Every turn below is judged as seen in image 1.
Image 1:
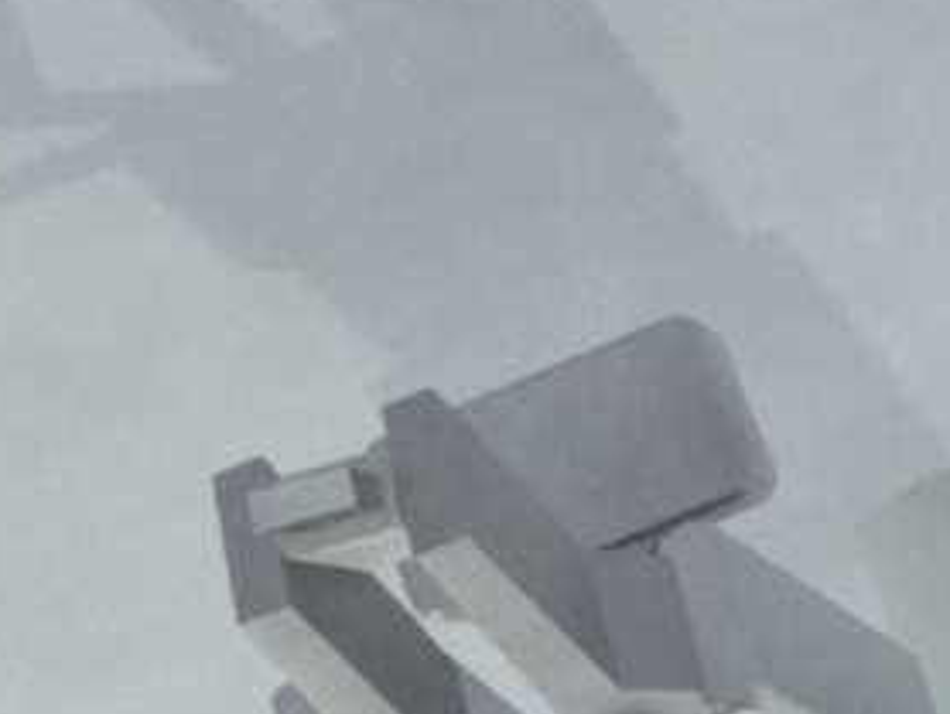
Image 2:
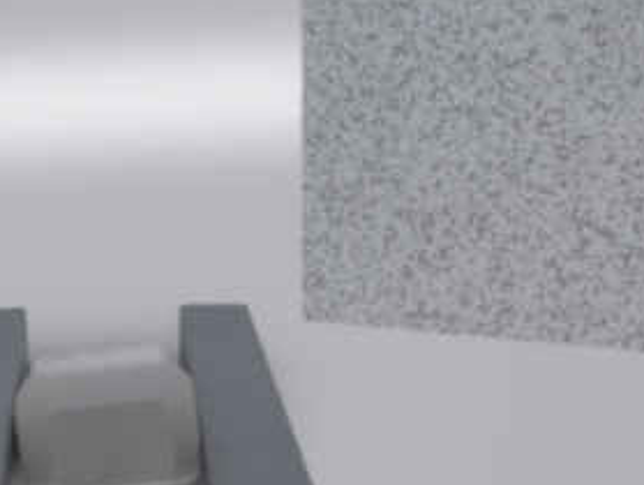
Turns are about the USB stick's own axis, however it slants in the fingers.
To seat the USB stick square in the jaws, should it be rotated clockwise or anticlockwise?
Anticlockwise

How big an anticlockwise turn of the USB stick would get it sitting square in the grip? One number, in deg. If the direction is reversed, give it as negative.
6
